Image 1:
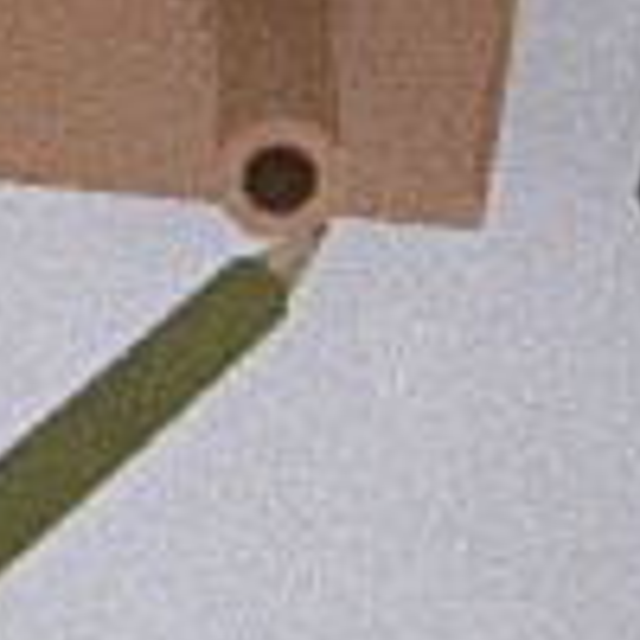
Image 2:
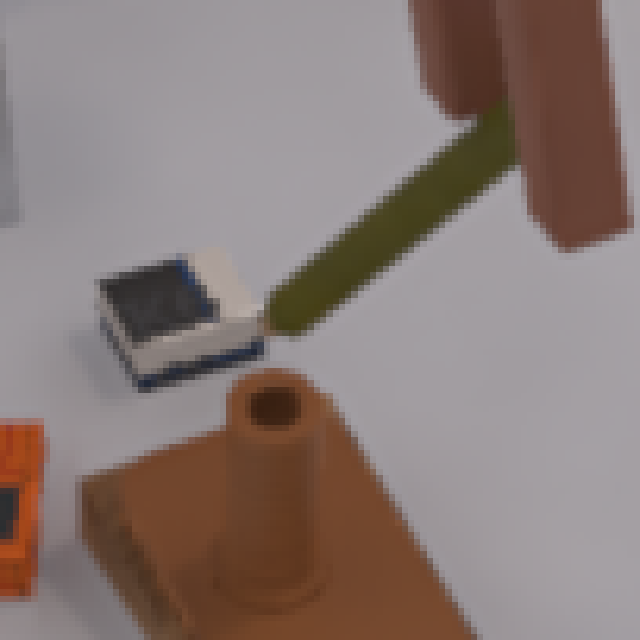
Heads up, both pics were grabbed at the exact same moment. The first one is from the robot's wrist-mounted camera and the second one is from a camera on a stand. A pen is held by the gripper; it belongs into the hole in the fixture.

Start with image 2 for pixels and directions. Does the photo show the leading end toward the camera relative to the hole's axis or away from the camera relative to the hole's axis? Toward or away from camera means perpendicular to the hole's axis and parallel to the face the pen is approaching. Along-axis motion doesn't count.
Away
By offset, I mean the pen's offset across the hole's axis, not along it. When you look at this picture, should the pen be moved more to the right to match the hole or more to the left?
right
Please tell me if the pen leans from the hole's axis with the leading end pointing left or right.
Left
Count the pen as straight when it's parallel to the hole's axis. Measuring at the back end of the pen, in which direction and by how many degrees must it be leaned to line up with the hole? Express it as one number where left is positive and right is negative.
+18°
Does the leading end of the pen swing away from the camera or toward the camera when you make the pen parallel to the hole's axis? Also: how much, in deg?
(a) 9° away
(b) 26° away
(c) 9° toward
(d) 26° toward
d
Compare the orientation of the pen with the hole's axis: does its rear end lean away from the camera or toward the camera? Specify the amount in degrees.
26° toward
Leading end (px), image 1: (326, 227)
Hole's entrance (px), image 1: (280, 181)
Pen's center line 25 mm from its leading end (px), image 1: (194, 346)
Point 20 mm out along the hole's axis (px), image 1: (283, 273)
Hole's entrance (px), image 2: (274, 405)
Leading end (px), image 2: (259, 336)
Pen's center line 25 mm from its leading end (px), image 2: (315, 290)
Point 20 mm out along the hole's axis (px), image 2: (276, 312)
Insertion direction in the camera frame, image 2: [-0.08, 0.68, 0.73]
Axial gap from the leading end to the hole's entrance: 10.5 mm
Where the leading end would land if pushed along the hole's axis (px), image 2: (258, 385)
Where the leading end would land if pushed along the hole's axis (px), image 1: (322, 181)
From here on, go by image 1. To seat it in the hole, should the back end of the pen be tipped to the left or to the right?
right
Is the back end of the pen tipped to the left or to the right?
left
